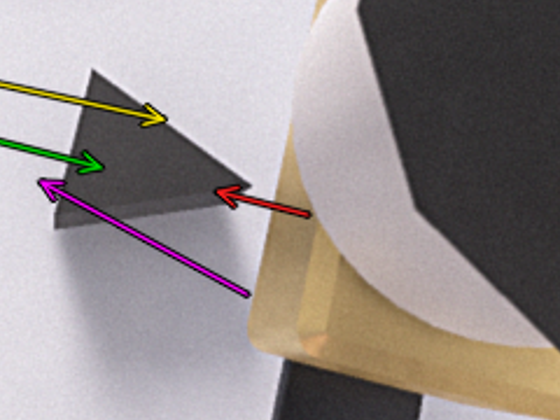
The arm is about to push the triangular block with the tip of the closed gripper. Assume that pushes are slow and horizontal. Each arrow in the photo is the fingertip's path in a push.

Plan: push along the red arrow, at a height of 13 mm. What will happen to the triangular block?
It slides along with almost no turn.
